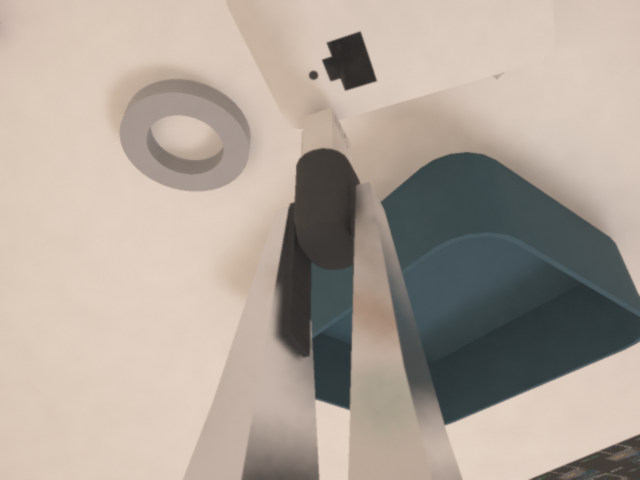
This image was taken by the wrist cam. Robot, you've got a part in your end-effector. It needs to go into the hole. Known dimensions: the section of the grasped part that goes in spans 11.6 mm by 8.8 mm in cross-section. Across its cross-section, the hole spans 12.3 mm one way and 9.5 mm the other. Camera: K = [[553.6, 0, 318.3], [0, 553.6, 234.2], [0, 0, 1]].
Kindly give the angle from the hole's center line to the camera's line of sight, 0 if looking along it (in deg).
32.2
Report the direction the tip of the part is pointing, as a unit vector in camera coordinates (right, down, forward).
[0.01, -0.76, 0.65]
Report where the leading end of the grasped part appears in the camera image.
(328, 130)
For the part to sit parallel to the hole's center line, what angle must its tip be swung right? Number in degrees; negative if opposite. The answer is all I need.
0.0
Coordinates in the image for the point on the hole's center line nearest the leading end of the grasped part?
(352, 68)
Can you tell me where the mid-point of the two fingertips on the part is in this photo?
(330, 205)
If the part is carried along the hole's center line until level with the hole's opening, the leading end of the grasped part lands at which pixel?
(328, 124)
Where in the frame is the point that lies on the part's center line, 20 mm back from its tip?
(328, 193)
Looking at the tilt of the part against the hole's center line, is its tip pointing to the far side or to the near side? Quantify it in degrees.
0.0 deg
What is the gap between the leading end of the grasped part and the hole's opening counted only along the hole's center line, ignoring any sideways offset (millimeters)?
2.3
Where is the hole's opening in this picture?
(352, 62)
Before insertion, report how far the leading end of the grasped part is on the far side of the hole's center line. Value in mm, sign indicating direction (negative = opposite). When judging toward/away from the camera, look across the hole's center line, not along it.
15.7
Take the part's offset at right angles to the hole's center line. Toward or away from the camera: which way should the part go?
Toward the camera
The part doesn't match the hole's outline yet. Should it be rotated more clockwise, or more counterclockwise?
It should be rotated more clockwise.
